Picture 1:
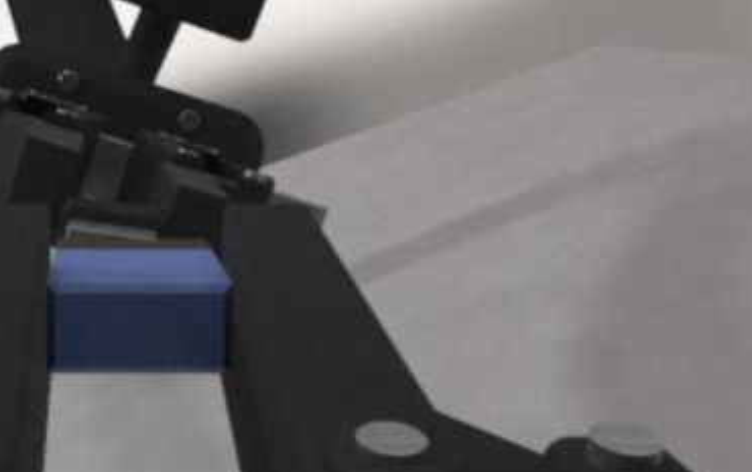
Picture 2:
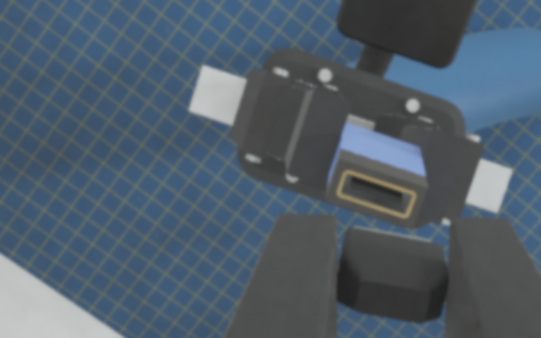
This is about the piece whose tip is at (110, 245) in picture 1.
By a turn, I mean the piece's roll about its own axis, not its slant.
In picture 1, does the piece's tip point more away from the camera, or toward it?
toward

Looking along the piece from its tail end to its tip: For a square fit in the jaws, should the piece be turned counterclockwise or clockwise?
counterclockwise
